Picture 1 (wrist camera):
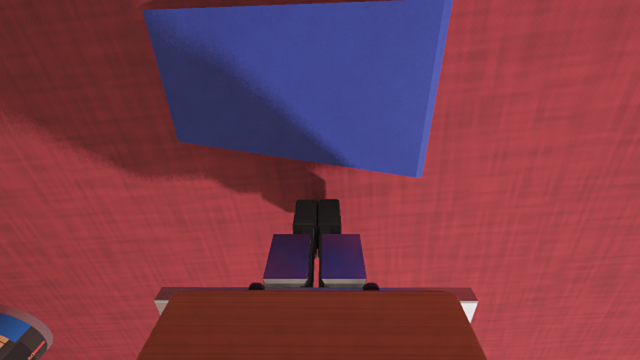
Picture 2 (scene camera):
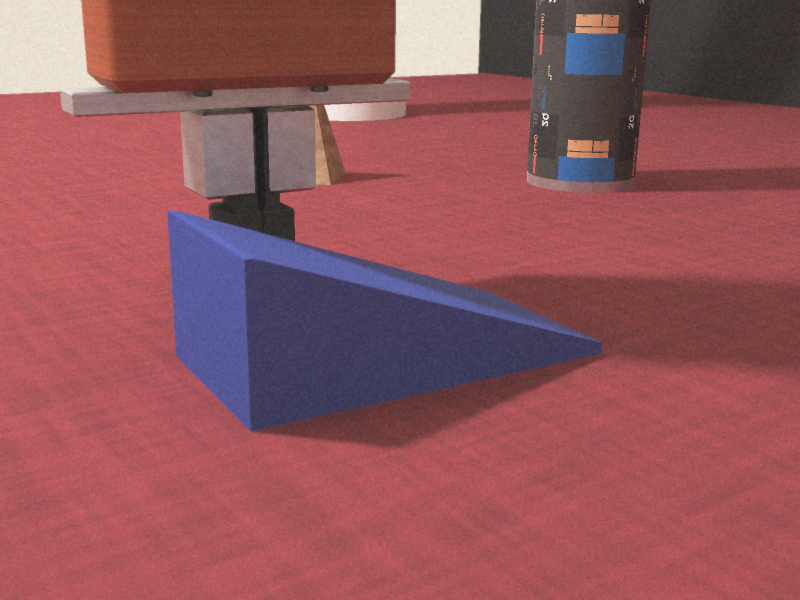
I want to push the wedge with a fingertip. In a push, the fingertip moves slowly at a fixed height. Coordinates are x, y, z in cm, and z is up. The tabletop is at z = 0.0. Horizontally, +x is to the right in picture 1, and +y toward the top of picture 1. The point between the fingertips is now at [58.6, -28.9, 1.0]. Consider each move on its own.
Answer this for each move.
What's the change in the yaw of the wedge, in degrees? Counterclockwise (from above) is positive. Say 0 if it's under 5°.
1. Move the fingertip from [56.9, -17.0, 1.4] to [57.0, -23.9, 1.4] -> 35
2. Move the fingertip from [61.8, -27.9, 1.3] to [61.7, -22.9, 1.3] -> 27
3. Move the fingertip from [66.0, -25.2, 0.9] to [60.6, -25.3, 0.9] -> -18
